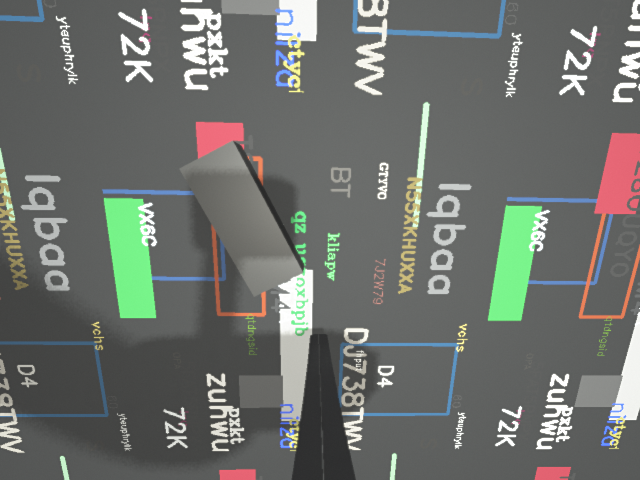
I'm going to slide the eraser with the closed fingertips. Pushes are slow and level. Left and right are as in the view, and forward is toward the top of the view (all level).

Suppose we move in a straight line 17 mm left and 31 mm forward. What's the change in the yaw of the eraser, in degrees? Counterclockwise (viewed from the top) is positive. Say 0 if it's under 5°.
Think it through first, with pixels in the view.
The push goes from [318, 340] to [276, 269].
In the view, it goes mostly up.
The center of mass is at [247, 221].
The push's line passes through the center of mass.
Pushing up, through the center of mass, slides it with almost no turn.
Answer: 0
